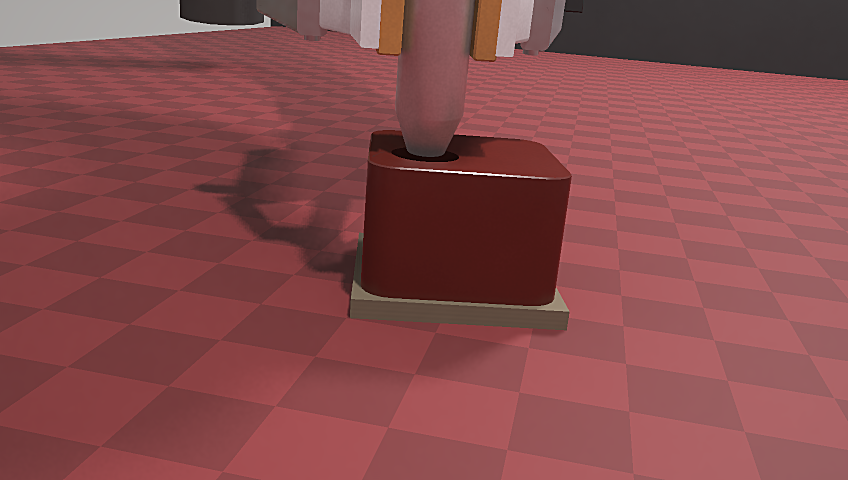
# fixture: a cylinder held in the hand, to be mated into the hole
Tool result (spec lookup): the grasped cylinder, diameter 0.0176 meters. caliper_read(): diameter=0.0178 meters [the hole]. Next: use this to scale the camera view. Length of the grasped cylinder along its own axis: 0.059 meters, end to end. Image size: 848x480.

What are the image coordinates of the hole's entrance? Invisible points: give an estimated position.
[425, 154]

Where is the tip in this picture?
[425, 151]

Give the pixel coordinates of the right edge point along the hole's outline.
[459, 157]

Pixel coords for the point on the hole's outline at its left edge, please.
[391, 151]

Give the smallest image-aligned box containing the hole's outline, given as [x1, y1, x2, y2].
[391, 147, 459, 162]

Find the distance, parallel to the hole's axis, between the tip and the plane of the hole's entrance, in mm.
0.9 mm

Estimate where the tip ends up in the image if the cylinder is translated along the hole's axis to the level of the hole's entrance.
[425, 154]

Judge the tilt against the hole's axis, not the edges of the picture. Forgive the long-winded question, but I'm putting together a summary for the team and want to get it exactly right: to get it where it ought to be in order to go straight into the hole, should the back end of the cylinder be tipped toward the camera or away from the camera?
Away

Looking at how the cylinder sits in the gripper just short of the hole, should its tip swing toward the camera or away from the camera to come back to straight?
Its tip should swing 5° toward the camera.
